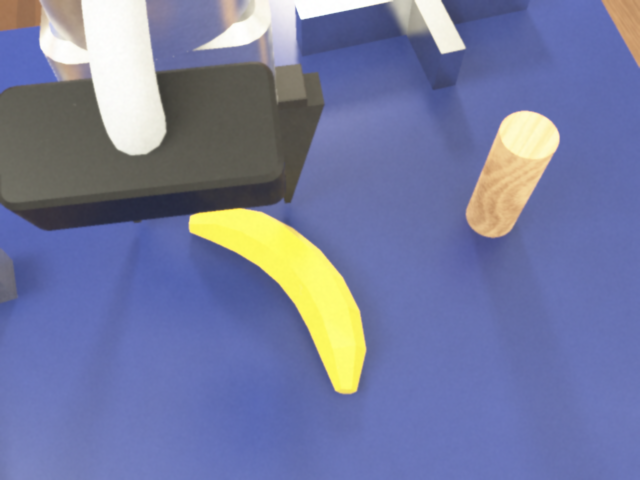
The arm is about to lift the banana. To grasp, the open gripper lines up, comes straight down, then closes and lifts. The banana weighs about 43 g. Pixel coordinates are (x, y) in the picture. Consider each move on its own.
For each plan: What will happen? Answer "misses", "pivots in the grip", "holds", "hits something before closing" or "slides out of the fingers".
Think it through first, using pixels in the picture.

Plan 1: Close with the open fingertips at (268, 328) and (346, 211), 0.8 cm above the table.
Way in: clear.
The fingers overlap it by 1.5 cm from their tips.
Width at the pads: 3.0 cm
Once gripped, the pads press on it about 15° from head-on.
Weight: about 43 g
Center of mass: (291, 273), 0.8 cm horizontally from the middle of where it's gripped
The pads can hold that.
Answer: holds

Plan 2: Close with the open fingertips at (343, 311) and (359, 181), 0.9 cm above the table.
Way in: a finger hits the banana at (338, 300).
Answer: hits something before closing

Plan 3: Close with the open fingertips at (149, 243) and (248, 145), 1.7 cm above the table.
Way in: clear.
Between the pads: nothing. They close 0.8 cm short of it.
Answer: misses

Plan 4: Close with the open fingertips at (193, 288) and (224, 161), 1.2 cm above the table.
Way in: clear.
The fingers overlap it by 0.6 cm from their tips.
They meet a corner or a slope.
That's too steep for friction to hold.
Answer: slides out of the fingers

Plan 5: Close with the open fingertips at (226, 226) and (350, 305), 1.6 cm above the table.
Way in: a finger hits the banana at (348, 306).
Answer: hits something before closing
